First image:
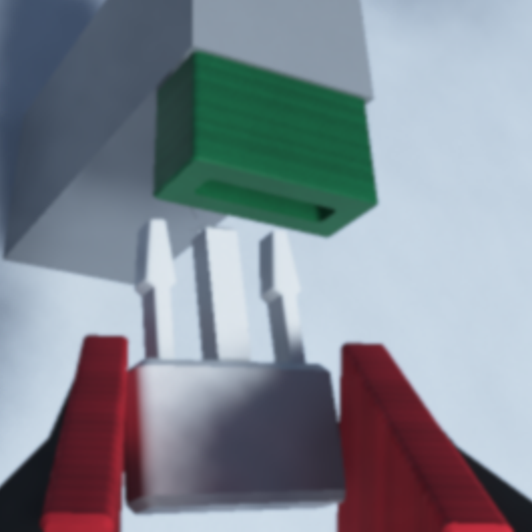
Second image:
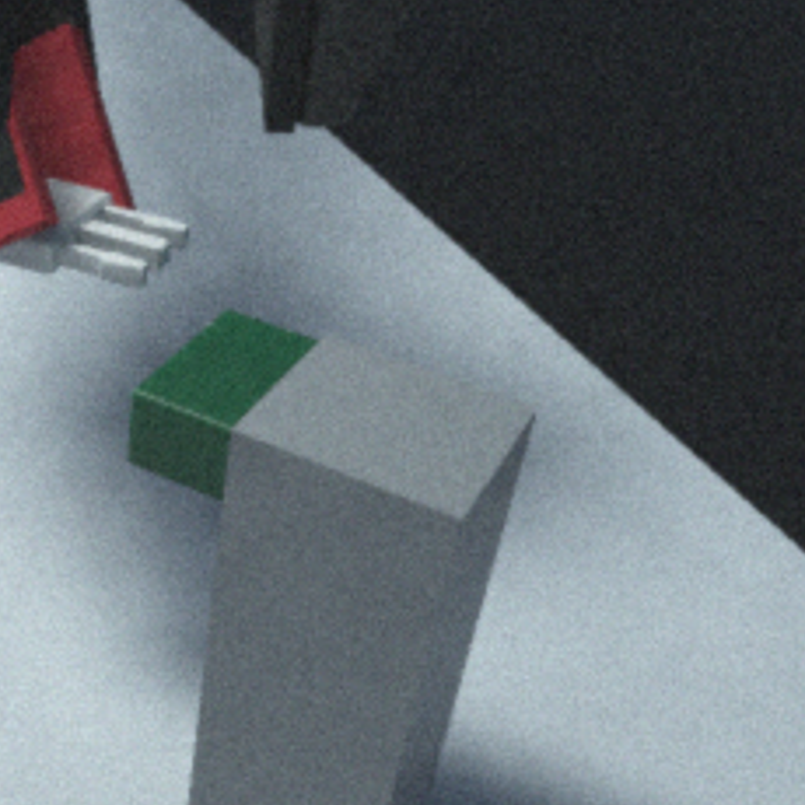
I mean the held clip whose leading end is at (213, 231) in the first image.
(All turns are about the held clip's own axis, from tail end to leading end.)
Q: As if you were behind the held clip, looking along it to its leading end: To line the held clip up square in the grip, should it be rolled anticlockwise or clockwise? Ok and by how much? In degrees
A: 22 degrees anticlockwise
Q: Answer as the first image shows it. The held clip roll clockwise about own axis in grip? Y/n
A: Yes
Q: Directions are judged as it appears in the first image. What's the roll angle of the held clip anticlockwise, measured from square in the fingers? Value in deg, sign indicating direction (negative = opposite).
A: -22
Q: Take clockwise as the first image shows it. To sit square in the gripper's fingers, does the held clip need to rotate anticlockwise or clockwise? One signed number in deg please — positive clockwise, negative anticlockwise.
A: -22
